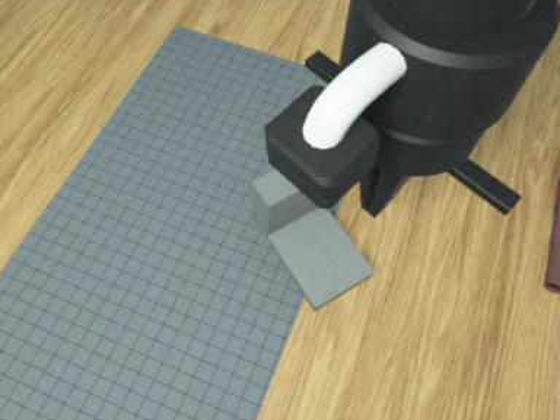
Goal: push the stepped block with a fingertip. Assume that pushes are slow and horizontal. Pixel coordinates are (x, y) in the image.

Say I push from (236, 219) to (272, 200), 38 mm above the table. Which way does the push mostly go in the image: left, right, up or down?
right

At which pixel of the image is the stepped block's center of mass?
(299, 215)

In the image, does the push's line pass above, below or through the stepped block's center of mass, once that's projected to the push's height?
Above it

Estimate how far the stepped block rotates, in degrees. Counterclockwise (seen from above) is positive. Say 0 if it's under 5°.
-12
